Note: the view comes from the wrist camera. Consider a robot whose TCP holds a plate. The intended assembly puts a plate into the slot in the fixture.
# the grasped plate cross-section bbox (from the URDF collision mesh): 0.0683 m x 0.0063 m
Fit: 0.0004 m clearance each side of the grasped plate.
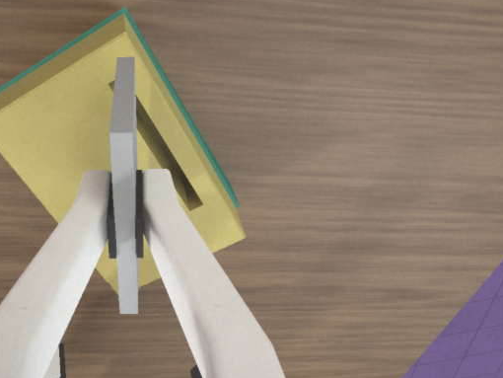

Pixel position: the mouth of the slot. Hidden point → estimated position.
(159, 148)

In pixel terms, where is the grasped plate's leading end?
(128, 143)

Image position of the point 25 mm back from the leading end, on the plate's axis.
(127, 177)

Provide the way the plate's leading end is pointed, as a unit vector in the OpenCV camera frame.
[0.02, -0.60, 0.80]

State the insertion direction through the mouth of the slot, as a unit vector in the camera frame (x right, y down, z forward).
[-0.03, -0.58, 0.82]

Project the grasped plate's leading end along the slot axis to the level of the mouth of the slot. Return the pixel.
(128, 132)

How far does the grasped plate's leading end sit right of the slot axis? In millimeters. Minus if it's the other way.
-12

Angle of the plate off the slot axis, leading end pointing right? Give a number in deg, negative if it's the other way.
+3

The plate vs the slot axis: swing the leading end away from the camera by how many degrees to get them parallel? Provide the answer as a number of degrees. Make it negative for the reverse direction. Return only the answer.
+1

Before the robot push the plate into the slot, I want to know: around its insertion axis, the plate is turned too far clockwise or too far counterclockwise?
Too far clockwise

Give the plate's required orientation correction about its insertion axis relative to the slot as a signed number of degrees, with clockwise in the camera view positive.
-29°

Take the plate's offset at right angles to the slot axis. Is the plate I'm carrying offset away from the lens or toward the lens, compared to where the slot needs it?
It's offset toward the lens.

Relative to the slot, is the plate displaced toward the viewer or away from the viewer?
Toward the viewer
